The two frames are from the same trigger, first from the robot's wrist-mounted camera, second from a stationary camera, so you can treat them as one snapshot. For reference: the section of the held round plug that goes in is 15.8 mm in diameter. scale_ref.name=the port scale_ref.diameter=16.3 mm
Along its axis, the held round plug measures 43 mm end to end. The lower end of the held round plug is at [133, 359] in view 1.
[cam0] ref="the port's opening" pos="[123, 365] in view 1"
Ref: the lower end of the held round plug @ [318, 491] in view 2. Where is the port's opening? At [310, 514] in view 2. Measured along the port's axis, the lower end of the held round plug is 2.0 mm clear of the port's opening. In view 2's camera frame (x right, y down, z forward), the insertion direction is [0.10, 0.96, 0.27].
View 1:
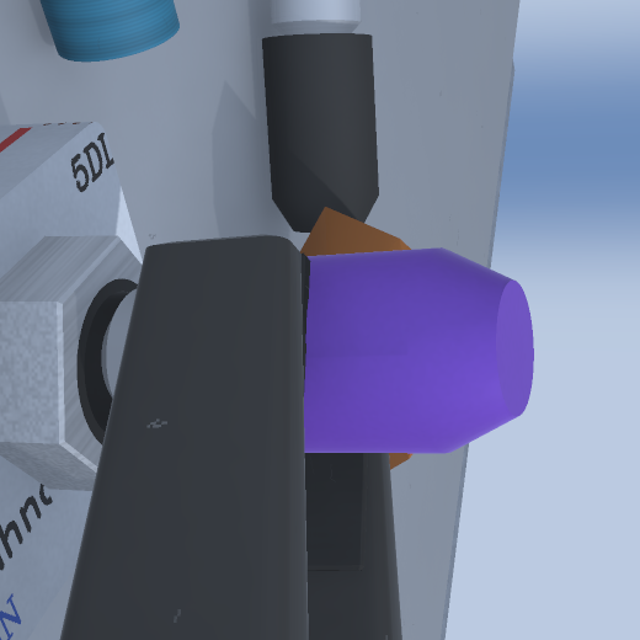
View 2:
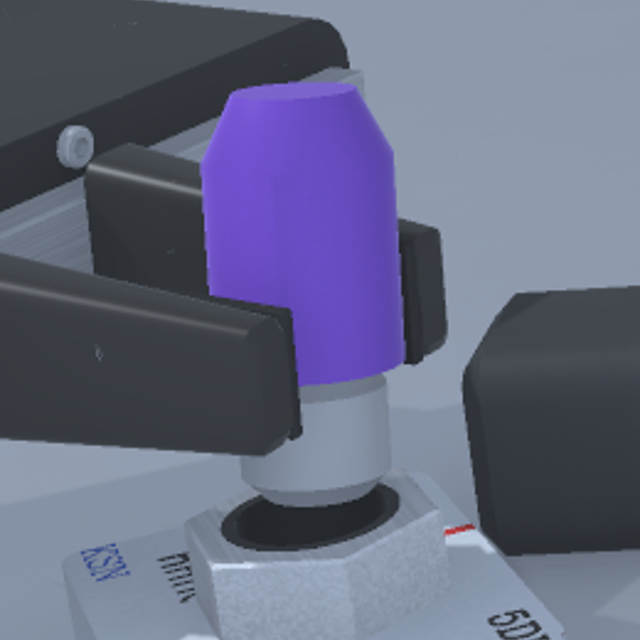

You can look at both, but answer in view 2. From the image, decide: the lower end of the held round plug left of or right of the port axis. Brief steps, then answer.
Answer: Leading end at [318, 491], port at [310, 514]
Gap along the axis ≈ 2.0 mm
Pushed straight in, it lands at [320, 508]
Its miss has a component of 10.6 px right
Scale that way ≈ 9.58 px/mm
Offset = 10.6 / 9.58 = 1.1 mm
Final answer: Right
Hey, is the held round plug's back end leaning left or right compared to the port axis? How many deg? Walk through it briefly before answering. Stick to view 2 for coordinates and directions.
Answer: Leading end at [318, 491]
30 mm back along its center line: [301, 214]
If it were straight, that would be at [277, 223]
The difference has a component of 25.2 px right
At about 9.77 px/mm, that's 25.2 / 9.77 = 2.6 mm
Its back end leans asin(2.6 / 30) = 5° that way, so its leading end points left
Final answer: Right, 5°
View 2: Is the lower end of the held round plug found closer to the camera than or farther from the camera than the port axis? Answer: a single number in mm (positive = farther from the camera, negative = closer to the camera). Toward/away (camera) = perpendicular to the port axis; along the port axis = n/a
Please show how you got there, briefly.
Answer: View 2: leading end at [318, 491], port at [310, 514]
View 1: leading end at [133, 359], port at [123, 365]
Let g be the gap along the axis, d the offset away from view 2's camera, and s the offset to the right in view 2
s ≈ 1.1 mm
In view 2 it looks 2.2 mm out along the axis: 0.93 g + 0.37 d = 2.2
In view 1 it looks 1.0 mm out along the axis: 0.88 g - 0.44 d - 0.19 s = 1.0
Solving: g = 1.9 mm, d = 1.1 mm
Final answer: 1.1
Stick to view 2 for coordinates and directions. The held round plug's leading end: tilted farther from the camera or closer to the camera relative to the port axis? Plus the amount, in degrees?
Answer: Closer, 6°
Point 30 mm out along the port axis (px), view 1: [385, 369]
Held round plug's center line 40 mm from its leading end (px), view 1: [485, 349]
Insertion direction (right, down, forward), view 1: [-0.97, -0.01, 0.23]
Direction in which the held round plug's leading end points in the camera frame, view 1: [-0.94, 0.03, 0.35]
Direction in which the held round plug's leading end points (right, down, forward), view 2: [0.03, 0.99, 0.16]
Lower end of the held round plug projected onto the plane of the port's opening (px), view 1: [116, 359]
